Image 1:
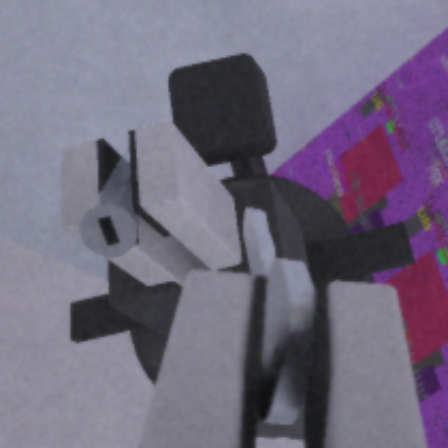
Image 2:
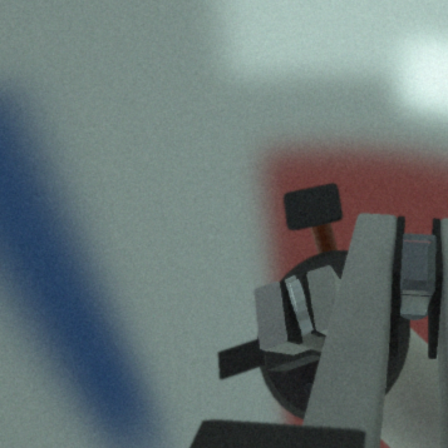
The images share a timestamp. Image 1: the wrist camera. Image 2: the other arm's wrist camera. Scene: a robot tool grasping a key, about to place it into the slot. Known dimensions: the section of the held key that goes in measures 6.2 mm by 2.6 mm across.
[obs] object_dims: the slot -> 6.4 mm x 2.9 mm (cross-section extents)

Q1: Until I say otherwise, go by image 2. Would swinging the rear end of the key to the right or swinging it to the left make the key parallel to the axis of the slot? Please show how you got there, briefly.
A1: Tip at (296, 288)
30 mm back along its center line: (298, 301)
If it were straight, that would be at (315, 302)
The difference has a component of 16.7 px to the left
At about 3.06 px/mm, that's 16.7 / 3.06 = 5.5 mm
Its rear end leans asin(5.5 / 30) = 11° that way, so its tip points to the right
So: right
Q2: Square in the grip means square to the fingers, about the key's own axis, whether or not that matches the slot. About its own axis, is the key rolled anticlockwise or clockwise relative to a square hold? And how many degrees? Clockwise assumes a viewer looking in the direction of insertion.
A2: 9 deg clockwise
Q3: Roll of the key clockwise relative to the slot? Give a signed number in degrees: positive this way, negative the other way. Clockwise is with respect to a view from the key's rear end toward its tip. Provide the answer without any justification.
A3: 30
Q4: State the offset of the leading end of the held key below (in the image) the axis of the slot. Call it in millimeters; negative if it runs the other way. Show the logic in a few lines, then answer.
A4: Tip at (296, 288), slot at (414, 293)
Gap along the axis ≈ 9.3 mm
Pushed straight in, it lands at (289, 282)
Its miss has a component of 10.2 px toward the top of the picture
Scale that way ≈ 4.31 px/mm
Offset = 10.2 / 4.31 = 2.4 mm
So: -2.4
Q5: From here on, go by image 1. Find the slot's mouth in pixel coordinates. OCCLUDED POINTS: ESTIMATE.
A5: (108, 230)
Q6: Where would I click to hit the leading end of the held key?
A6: (251, 212)
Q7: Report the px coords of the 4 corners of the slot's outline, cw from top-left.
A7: (97, 218), (109, 215), (120, 242), (107, 246)
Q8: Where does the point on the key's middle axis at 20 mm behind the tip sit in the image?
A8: (264, 264)
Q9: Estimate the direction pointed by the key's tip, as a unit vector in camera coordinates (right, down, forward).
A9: [-0.12, -0.22, 0.97]
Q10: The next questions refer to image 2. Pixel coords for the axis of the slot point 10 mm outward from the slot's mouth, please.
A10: (413, 298)
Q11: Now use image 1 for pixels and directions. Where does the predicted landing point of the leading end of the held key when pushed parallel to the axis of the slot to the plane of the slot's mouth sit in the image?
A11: (254, 190)
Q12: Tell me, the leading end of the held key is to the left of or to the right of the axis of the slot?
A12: right
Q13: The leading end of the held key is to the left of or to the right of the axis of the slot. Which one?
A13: right
